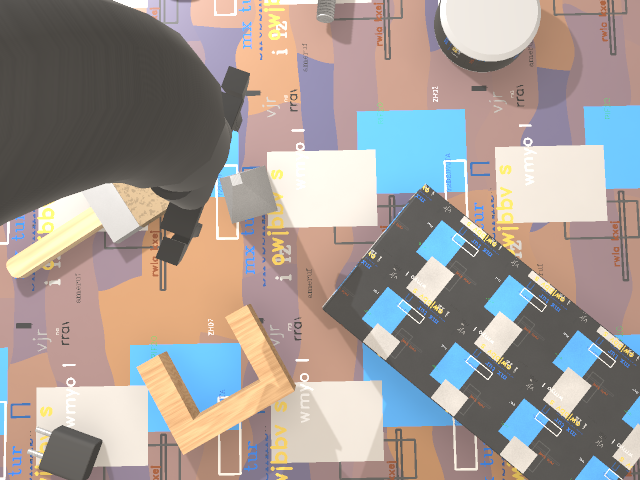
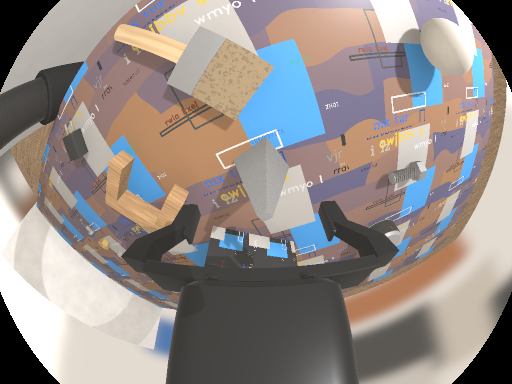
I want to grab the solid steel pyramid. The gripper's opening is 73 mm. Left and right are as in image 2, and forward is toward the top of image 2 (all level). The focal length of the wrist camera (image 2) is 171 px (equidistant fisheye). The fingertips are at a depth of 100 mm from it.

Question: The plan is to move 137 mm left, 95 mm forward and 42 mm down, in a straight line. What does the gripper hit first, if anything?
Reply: Nothing

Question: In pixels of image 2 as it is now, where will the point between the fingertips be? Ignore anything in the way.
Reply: (94, 83)

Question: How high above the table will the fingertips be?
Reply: 43 mm
